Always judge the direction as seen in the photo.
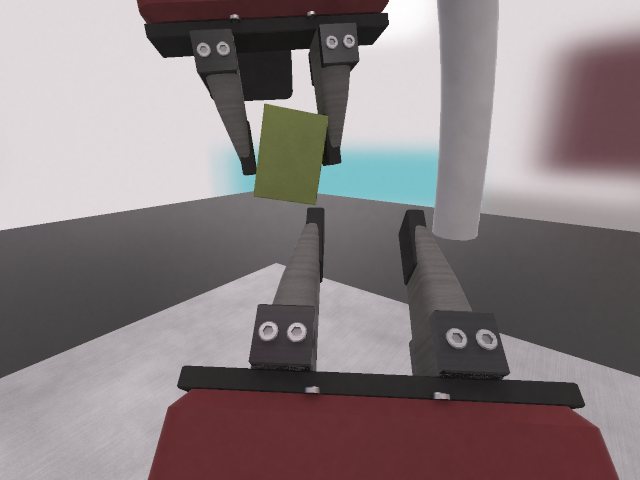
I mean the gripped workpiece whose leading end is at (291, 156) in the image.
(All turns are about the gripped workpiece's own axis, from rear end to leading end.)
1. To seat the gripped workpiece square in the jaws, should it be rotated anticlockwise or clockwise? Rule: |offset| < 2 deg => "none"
Anticlockwise
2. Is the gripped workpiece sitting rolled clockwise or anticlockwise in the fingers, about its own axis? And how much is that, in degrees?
16 deg clockwise
